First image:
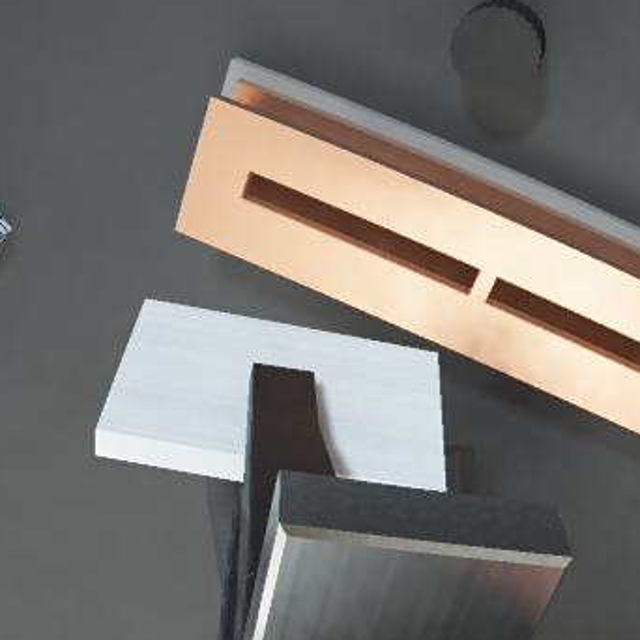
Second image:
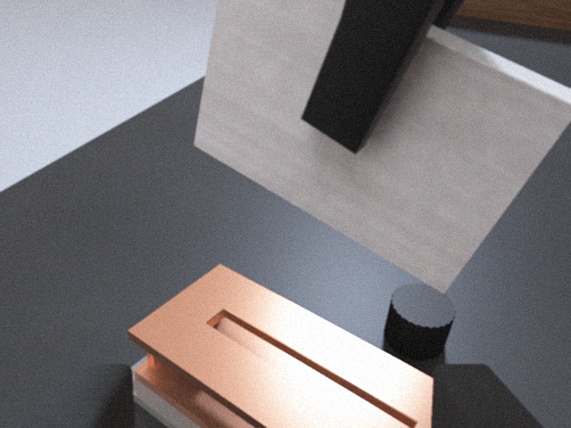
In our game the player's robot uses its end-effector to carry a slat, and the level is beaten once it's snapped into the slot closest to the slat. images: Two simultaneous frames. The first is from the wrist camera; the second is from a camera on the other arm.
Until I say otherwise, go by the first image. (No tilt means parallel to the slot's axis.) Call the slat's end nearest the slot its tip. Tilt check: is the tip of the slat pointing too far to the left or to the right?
left
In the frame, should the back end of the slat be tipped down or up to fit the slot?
up
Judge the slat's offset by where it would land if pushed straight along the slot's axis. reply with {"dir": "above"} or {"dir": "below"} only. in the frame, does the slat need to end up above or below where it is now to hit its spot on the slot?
{"dir": "above"}
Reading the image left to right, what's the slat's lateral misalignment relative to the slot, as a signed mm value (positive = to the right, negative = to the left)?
-0.8 mm
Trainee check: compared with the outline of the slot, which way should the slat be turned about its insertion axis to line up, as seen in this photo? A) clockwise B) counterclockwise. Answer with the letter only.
A
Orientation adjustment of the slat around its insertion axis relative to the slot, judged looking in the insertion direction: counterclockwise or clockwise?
clockwise
